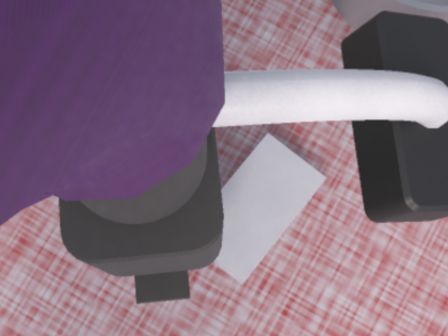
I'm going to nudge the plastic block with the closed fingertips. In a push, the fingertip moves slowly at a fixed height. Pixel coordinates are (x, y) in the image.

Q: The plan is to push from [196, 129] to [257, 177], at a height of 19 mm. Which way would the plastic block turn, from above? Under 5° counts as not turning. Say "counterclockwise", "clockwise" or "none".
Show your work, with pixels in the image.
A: In the image, it goes mostly right.
The center of mass is at [254, 209].
The push's line passes above the center of mass.
Pushing right, above the center of mass, turns it clockwise.
Answer: clockwise
